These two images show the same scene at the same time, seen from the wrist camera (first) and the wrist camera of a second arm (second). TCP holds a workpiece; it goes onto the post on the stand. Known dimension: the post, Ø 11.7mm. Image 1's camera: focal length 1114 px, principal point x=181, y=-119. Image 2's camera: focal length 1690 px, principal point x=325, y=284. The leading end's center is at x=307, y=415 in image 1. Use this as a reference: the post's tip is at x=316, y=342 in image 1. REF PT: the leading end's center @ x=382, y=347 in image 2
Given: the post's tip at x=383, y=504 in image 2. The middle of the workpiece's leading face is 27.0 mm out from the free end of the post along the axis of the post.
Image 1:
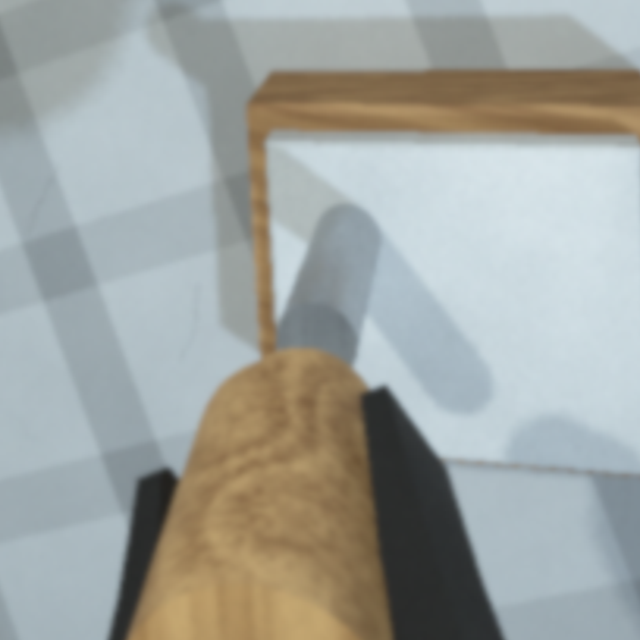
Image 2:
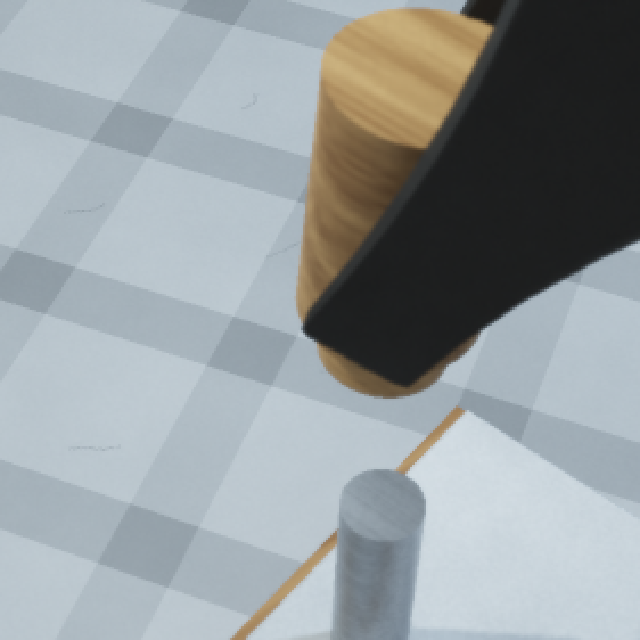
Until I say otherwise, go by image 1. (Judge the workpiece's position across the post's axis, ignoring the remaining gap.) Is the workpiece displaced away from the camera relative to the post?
No
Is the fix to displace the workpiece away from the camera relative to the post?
Yes
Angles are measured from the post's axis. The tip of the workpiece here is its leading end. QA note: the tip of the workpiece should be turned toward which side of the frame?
Right
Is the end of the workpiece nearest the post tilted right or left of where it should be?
left
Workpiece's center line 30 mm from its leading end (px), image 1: x=277, y=598
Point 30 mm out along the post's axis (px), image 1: x=281, y=462
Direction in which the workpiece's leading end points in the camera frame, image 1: [0.20, -0.08, 0.98]
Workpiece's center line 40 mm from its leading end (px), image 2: x=424, y=103
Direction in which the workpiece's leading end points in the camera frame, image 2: [-0.09, 0.68, 0.73]
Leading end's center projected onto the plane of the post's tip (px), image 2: x=371, y=474
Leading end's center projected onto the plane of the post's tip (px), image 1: x=334, y=314
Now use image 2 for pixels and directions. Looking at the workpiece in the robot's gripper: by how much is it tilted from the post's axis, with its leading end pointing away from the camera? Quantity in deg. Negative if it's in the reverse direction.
-1
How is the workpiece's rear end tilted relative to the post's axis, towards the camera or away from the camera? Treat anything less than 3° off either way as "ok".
ok
